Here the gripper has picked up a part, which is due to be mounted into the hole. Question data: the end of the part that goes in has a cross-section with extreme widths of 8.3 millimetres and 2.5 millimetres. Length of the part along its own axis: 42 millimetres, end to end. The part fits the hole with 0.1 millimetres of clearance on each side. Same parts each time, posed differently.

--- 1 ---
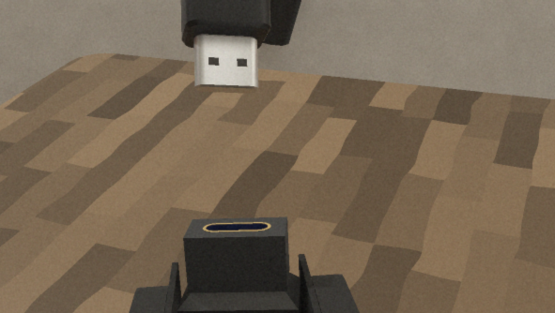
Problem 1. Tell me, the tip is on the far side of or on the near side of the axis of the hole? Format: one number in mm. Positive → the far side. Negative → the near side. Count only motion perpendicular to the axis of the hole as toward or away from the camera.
0.0
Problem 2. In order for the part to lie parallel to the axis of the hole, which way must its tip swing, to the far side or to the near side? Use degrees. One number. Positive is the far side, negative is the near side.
27.5
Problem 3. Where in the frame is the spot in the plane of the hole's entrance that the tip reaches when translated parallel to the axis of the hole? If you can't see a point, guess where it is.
[235, 227]
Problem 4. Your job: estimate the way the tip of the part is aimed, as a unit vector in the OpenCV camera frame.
[0.03, 0.99, -0.14]

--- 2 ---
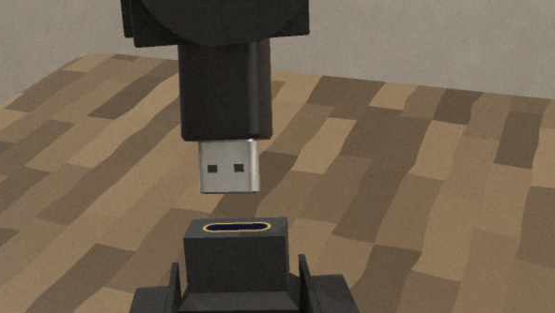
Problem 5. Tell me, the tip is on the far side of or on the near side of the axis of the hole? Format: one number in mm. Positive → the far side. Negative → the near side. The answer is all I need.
-1.5
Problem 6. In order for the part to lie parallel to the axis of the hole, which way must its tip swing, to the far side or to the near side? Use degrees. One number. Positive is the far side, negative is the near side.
14.3
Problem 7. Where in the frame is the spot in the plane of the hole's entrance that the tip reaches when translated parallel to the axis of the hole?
[232, 231]
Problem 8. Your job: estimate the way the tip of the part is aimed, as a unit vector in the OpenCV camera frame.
[0.03, 1.00, 0.09]

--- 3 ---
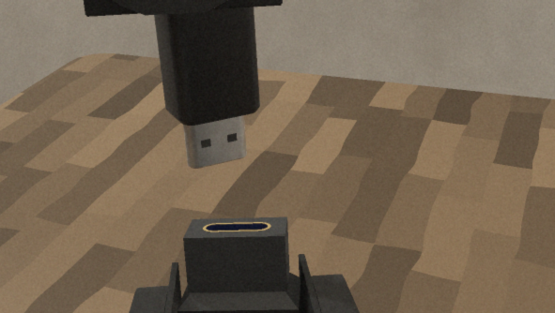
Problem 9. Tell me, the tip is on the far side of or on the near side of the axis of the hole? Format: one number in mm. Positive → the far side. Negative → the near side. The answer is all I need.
0.4
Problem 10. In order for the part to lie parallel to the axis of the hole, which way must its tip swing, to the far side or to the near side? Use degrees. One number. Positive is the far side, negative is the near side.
-7.8
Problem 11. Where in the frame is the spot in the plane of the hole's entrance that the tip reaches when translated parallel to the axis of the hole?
[222, 227]
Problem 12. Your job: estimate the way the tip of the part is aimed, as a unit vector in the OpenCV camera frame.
[0.06, 0.89, 0.46]

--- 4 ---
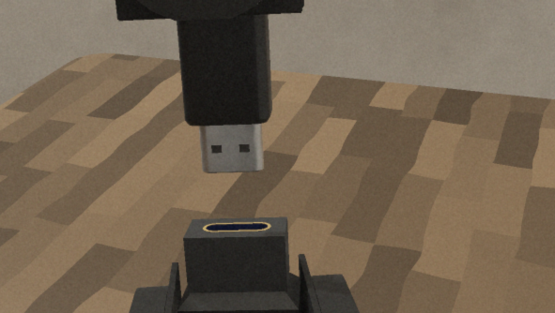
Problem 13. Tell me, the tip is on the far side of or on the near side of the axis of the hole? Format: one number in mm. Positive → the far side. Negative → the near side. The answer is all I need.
0.0
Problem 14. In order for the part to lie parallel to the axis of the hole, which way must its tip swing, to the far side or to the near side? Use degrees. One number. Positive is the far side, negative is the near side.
0.0
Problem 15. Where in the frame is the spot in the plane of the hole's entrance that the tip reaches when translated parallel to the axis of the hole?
[236, 227]
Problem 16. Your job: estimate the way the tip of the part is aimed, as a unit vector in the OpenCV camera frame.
[0.05, 0.94, 0.33]

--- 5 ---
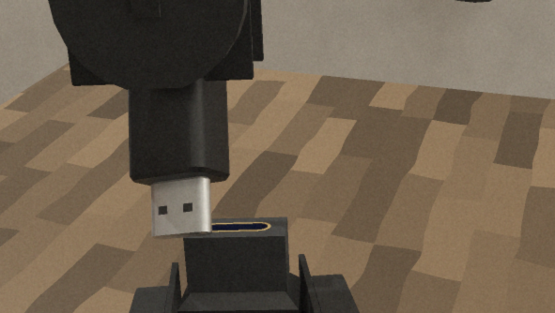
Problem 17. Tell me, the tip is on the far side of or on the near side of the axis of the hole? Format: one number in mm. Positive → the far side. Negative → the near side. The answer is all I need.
-9.9
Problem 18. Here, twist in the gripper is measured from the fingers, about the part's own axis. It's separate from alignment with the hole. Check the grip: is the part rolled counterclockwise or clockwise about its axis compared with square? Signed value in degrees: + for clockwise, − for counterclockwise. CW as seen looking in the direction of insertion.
21.7
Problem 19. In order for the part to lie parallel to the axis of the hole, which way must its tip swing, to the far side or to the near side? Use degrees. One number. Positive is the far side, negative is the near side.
25.7
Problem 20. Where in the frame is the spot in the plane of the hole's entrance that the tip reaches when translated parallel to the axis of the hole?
[183, 257]
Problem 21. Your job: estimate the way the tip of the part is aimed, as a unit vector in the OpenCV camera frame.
[0.04, 0.99, -0.11]

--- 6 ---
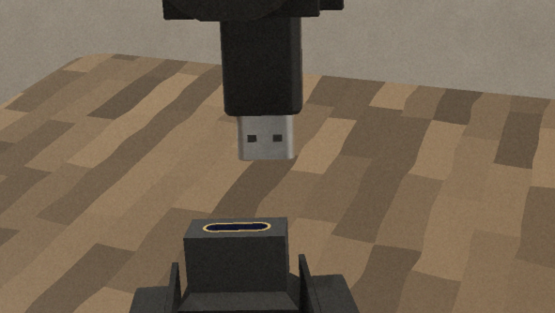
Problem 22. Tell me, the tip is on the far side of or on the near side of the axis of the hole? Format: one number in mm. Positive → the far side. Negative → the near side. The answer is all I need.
9.3
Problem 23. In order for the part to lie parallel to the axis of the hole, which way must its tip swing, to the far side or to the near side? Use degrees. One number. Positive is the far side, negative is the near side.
1.6
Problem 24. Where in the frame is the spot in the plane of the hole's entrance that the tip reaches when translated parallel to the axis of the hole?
[268, 204]
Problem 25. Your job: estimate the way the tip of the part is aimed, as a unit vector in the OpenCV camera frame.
[0.04, 0.95, 0.30]

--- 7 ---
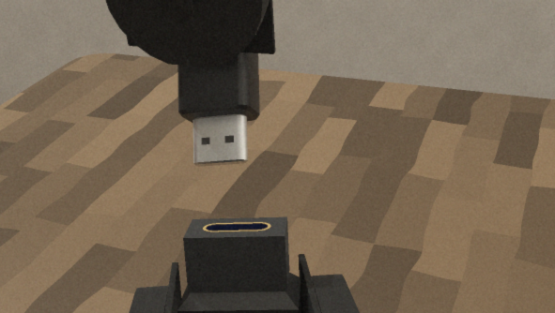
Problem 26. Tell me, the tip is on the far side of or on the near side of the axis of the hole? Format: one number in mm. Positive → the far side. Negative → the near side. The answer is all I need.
10.9
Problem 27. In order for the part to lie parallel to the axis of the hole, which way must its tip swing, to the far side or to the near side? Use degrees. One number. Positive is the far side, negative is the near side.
24.3
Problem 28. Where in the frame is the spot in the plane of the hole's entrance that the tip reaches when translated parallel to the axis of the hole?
[223, 204]
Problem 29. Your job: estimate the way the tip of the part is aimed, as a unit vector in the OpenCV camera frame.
[0.03, 1.00, -0.09]

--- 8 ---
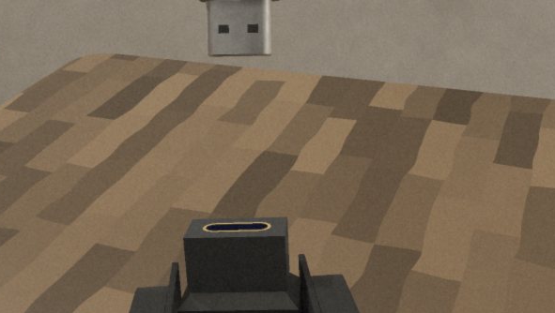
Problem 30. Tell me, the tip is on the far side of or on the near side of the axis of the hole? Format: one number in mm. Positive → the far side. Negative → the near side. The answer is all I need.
-0.2
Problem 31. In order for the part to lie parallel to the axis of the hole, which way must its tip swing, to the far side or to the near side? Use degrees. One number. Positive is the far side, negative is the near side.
8.2
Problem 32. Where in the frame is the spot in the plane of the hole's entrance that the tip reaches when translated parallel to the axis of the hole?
[249, 227]
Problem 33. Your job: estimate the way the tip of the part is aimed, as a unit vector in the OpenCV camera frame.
[0.01, 0.98, 0.19]
